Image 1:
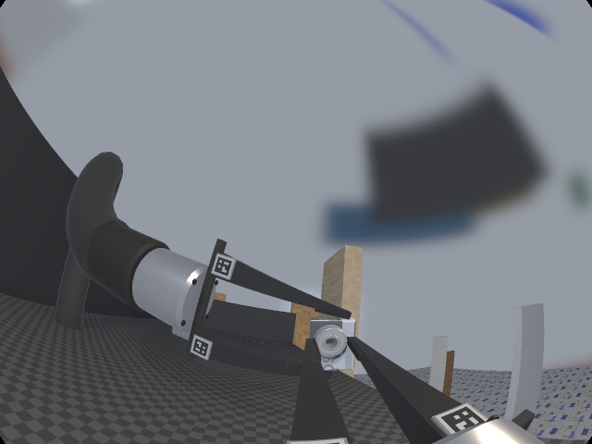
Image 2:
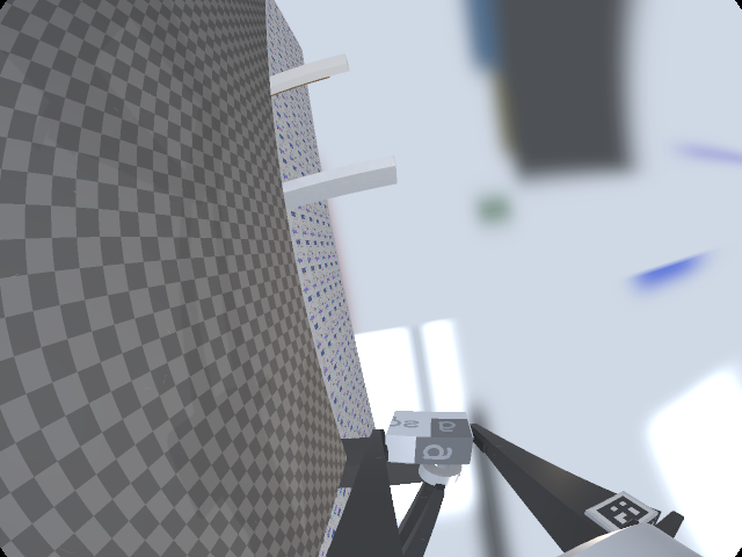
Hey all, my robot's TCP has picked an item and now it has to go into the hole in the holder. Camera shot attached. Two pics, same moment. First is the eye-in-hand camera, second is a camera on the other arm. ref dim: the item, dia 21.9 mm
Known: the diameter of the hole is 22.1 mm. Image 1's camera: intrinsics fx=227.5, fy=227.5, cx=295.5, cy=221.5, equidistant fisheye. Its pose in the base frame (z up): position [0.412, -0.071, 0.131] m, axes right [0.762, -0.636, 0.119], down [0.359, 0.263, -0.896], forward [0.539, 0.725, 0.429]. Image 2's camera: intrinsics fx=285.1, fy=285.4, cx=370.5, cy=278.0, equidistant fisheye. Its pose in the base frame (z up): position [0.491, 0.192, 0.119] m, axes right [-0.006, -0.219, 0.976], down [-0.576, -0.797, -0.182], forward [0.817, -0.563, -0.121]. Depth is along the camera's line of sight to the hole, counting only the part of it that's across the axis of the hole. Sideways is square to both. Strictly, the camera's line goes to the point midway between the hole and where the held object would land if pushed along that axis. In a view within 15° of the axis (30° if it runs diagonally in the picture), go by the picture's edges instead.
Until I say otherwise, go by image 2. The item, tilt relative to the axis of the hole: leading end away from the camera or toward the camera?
Toward
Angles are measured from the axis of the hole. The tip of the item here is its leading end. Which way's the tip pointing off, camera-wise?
Toward the camera.
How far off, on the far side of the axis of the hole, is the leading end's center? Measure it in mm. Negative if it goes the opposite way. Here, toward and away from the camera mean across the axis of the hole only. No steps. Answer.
-2.7
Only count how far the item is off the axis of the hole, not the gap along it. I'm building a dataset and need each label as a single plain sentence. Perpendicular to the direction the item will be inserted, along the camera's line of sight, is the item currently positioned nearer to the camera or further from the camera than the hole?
It is positioned nearer to the camera.
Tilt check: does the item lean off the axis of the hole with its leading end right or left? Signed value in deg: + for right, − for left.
10
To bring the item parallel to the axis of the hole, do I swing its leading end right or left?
Left
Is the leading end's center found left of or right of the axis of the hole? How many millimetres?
7.5 mm right
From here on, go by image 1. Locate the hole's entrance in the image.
[332, 345]
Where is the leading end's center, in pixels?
[329, 338]
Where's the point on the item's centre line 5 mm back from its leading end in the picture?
[330, 341]
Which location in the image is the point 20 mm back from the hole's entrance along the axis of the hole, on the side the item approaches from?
[335, 353]
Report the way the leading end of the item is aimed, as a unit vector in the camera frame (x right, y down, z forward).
[-0.06, 0.09, 0.99]
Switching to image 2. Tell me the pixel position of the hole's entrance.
[429, 450]
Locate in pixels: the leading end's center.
[442, 463]
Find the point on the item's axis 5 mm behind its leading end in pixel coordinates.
[439, 470]
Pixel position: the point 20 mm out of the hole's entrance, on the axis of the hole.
[426, 480]
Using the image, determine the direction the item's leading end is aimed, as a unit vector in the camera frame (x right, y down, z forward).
[0.16, -0.99, -0.05]
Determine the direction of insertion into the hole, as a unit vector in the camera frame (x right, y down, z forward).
[0.02, -1.00, 0.10]
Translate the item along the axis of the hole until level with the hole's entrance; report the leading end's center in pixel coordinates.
[443, 453]
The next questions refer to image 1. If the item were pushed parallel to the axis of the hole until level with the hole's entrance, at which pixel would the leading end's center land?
[328, 336]
